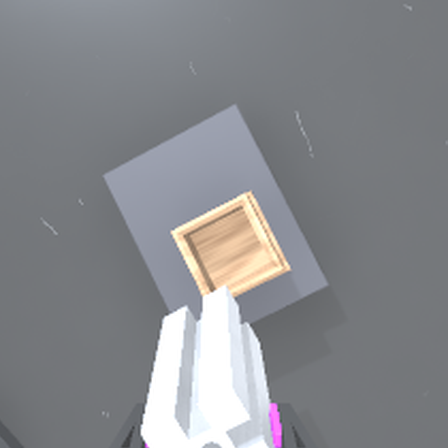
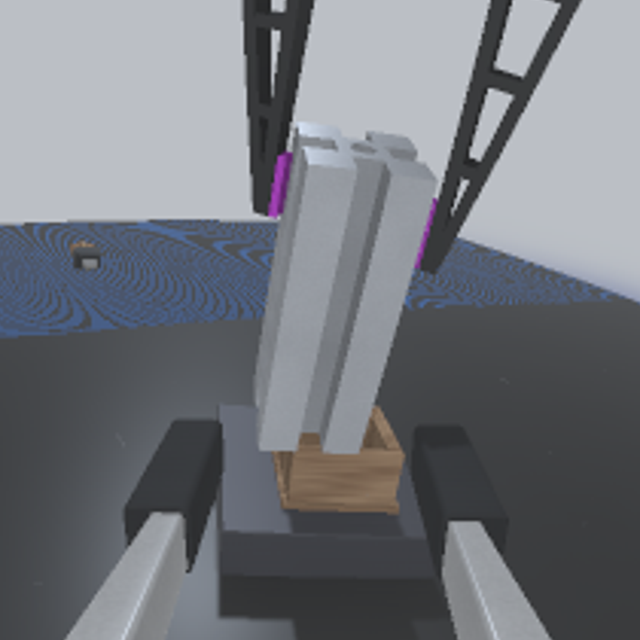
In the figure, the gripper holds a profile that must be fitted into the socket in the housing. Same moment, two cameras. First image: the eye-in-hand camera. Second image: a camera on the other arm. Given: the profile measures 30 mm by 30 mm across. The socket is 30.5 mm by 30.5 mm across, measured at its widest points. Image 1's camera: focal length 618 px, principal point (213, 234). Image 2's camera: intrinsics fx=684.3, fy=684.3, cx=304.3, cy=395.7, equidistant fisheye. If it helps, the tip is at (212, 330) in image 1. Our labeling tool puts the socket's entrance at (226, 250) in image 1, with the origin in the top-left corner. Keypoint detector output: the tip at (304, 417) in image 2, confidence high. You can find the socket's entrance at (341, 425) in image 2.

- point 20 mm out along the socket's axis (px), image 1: (220, 251)
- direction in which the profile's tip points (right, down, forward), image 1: [0.00, -0.25, 0.97]
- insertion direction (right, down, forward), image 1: [0.14, 0.01, 0.99]
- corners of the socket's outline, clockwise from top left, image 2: (294, 405), (372, 410), (391, 447), (304, 443)
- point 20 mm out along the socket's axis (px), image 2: (349, 374)
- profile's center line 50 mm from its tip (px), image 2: (334, 280)
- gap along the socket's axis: 15 mm
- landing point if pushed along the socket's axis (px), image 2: (297, 461)
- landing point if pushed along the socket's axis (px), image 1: (217, 325)
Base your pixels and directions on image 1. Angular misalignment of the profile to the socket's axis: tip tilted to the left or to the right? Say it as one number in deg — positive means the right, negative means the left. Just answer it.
-8
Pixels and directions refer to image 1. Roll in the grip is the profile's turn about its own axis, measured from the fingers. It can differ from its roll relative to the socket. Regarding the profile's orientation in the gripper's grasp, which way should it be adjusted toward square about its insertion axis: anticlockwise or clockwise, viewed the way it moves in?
Clockwise
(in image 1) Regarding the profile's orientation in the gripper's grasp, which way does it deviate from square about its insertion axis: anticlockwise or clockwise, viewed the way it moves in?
Anticlockwise
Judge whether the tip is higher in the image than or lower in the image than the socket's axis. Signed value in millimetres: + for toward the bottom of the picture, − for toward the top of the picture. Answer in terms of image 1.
34
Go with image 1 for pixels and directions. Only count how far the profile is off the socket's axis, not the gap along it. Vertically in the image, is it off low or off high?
Low
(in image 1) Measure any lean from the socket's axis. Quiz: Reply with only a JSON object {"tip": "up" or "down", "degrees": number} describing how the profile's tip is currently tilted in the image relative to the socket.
{"tip": "up", "degrees": 15}
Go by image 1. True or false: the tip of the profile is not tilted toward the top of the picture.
False
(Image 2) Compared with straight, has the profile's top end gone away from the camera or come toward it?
Toward
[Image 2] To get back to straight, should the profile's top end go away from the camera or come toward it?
Away
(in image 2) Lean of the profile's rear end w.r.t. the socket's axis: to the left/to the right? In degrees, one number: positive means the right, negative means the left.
4
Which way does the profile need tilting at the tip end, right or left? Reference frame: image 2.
Right
